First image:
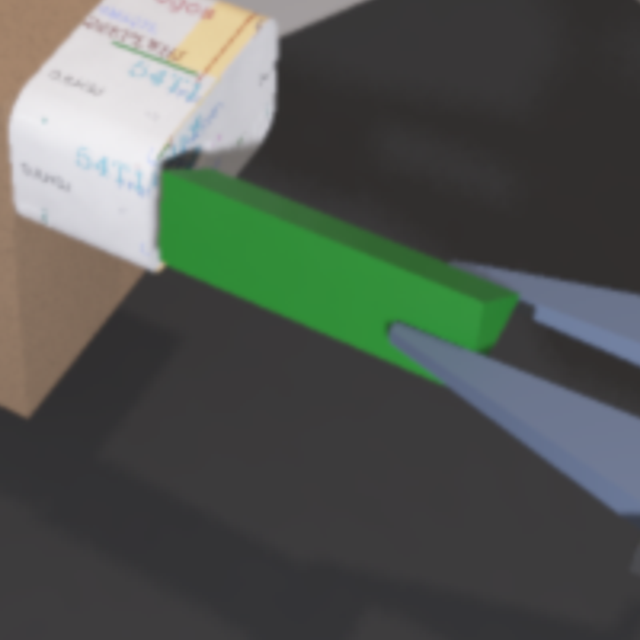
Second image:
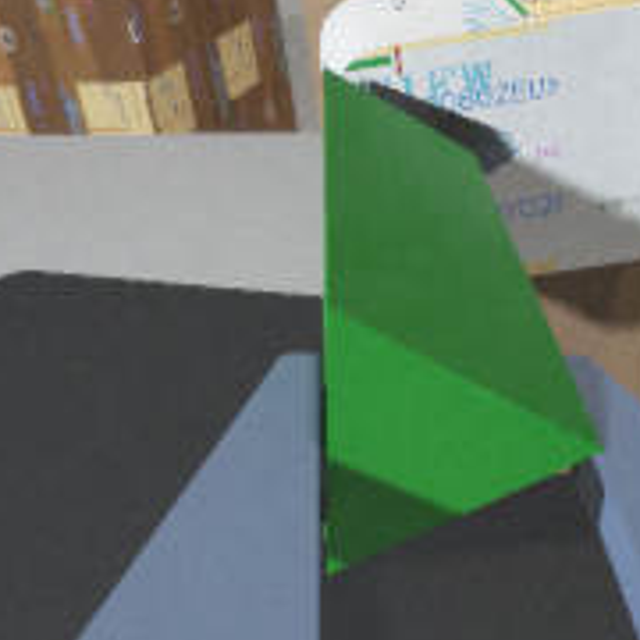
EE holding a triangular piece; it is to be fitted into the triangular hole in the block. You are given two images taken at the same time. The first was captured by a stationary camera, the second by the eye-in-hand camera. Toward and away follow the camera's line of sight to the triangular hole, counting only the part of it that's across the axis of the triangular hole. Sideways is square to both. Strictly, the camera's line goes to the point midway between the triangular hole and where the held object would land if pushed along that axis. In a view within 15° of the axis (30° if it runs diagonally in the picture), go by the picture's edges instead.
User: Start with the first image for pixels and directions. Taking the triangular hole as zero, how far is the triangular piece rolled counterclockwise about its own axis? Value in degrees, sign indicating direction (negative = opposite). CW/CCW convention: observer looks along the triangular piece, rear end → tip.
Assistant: -8
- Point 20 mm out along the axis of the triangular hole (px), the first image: (239, 205)
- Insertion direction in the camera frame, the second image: [-0.05, -0.51, 0.86]
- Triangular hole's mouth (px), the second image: (432, 160)
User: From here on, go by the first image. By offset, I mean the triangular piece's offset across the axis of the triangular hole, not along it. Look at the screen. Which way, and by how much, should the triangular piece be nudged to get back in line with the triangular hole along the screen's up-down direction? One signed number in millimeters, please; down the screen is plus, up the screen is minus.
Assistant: -5.2 mm
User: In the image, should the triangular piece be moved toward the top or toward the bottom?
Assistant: Top
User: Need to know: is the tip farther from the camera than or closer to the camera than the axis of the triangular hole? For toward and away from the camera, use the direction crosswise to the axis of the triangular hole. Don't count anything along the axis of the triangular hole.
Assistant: Closer
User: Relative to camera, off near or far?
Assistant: Near
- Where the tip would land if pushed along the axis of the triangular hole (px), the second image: (371, 143)
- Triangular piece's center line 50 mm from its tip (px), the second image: (390, 260)
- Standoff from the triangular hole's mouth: 5.8 mm
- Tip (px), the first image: (177, 200)
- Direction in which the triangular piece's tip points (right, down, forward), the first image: [-0.82, -0.38, 0.43]
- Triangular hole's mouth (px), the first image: (179, 181)
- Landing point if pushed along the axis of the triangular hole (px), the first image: (160, 192)
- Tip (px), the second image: (374, 153)
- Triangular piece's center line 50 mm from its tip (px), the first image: (330, 263)
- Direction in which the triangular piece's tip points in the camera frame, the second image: [0.00, -0.48, 0.88]
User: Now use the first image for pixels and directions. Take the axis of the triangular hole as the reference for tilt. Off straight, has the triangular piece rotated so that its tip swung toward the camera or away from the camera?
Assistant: Away from the camera
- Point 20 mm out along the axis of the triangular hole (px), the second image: (448, 199)
